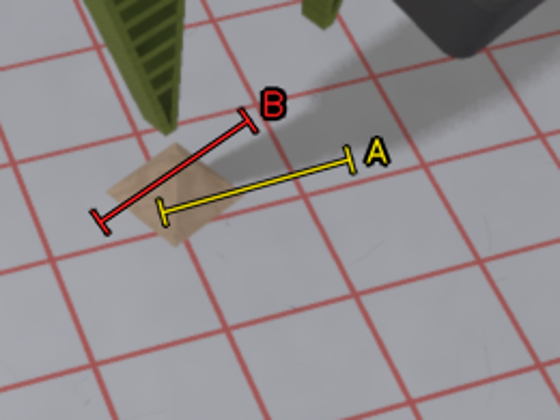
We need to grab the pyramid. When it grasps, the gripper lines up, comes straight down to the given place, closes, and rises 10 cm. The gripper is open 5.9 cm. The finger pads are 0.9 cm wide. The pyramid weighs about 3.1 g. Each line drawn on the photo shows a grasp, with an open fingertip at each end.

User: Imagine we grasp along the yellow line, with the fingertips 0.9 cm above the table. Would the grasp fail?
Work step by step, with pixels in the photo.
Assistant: Open fingertips: (162, 212) and (349, 159)
Way in: clear.
The fingers overlap it by 0.1 cm from their tips.
They meet a corner or a slope.
That's too steep for friction to hold.
Answer: Yes.
